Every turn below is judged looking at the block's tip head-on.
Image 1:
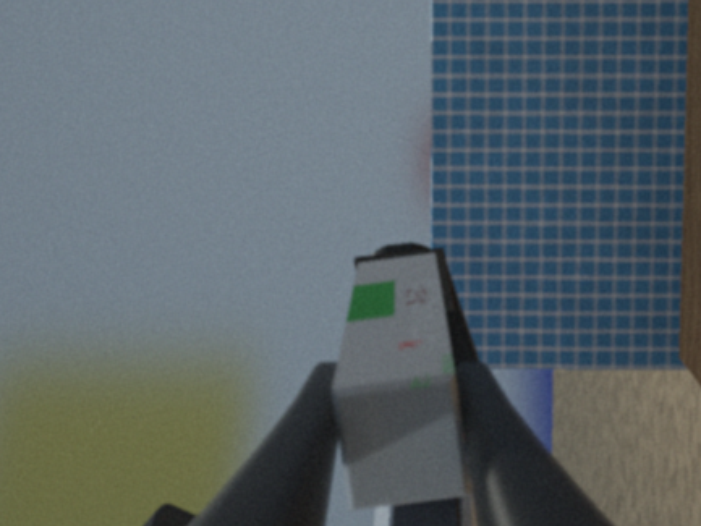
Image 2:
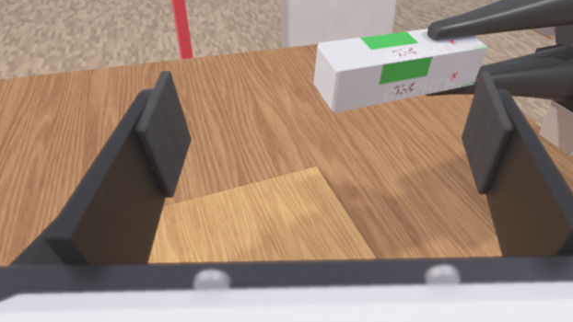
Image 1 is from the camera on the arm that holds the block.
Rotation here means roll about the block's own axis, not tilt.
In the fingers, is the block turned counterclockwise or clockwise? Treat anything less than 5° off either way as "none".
Clockwise

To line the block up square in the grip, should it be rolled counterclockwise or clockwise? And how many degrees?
Counterclockwise, 8°
